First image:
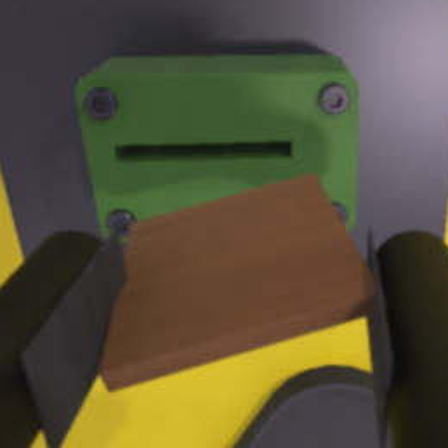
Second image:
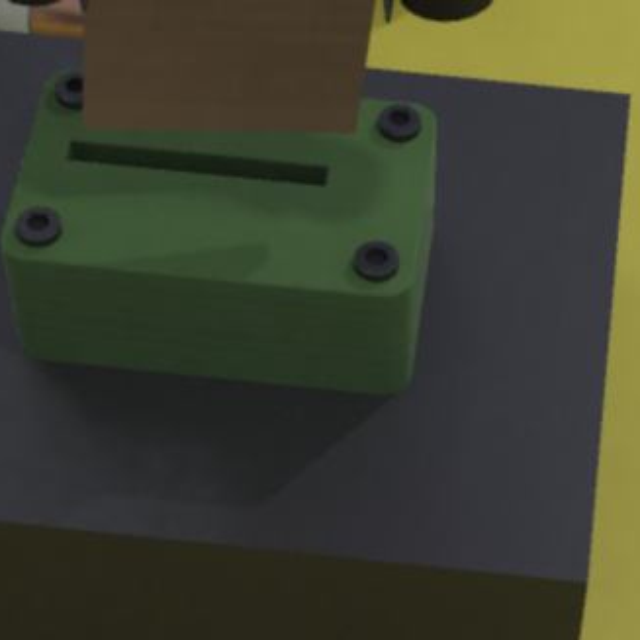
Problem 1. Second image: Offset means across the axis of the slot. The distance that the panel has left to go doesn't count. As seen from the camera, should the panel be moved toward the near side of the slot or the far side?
far

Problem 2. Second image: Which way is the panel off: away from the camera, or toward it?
toward

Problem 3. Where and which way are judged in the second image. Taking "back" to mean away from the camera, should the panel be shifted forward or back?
back

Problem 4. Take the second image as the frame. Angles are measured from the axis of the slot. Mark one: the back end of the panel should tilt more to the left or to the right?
left

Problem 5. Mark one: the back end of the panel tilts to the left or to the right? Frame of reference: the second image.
right

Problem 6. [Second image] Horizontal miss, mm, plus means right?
4 mm

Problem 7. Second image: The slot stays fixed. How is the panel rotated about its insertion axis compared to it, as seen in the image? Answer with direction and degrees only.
counterclockwise 12 degrees

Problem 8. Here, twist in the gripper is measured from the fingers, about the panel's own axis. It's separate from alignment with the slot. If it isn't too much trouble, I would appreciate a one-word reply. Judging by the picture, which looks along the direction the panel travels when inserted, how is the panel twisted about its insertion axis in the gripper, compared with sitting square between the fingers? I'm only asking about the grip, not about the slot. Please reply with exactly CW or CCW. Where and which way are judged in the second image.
CCW

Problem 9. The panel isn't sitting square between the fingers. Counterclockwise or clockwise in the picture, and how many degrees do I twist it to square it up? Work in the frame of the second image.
Clockwise, 12°
